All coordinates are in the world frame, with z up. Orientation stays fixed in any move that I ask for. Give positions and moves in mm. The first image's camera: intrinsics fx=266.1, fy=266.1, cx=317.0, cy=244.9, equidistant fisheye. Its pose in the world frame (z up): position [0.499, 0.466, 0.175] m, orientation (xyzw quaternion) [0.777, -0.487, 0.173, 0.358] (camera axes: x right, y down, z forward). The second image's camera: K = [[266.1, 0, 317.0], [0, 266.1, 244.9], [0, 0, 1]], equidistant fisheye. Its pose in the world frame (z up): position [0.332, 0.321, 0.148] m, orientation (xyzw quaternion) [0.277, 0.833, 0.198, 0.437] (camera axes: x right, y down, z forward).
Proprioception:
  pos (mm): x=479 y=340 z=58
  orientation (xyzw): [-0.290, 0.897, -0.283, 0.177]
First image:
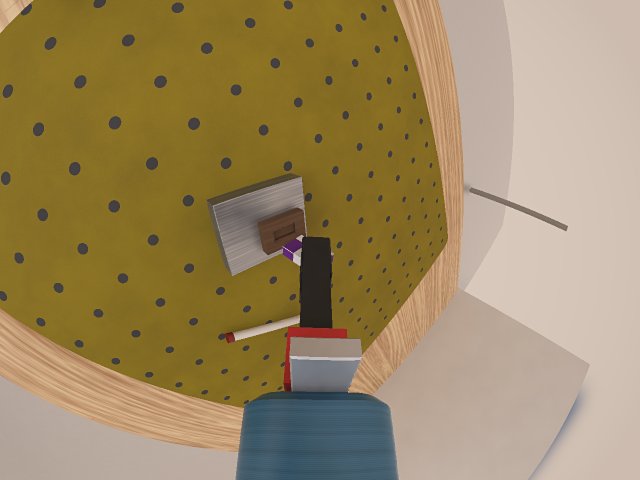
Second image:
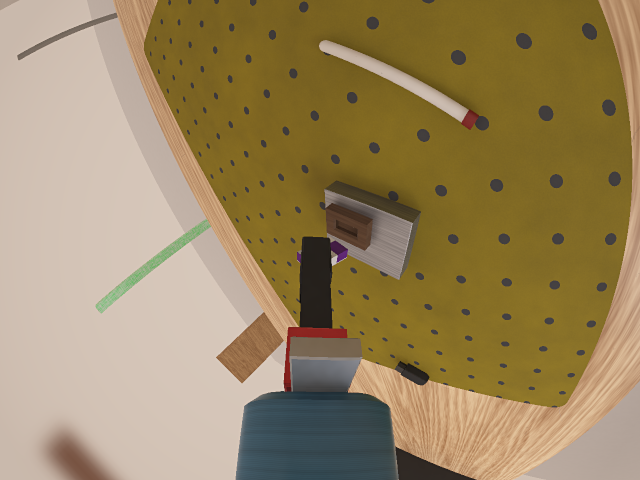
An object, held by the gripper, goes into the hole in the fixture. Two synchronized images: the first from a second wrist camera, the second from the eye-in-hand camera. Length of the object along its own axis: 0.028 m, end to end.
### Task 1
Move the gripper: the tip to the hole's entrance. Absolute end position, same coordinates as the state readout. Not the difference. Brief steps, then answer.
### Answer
Now at x=479 y=340 z=58
Move by x=4 y=-5 z=-18
x: 479 + 4 = 483
y: 340 - 5 = 335
z: 58 - 18 = 40
Final answer: x=483 y=335 z=40
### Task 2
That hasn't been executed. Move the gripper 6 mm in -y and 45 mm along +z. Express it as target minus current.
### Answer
x=0 y=-6 z=45
